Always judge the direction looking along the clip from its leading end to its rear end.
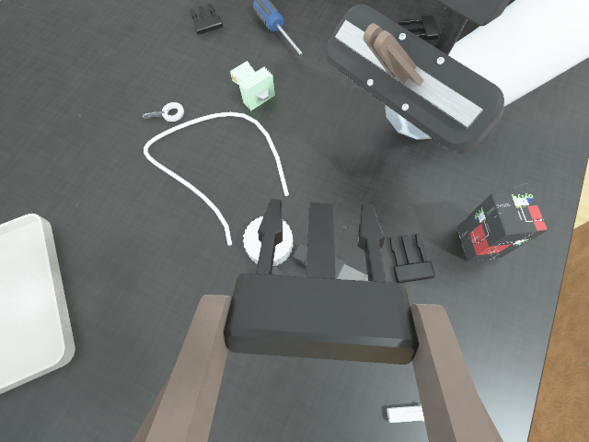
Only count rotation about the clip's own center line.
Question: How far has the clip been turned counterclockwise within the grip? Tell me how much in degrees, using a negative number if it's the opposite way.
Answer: +1.8
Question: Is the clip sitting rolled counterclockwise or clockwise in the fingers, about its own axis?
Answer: Counterclockwise
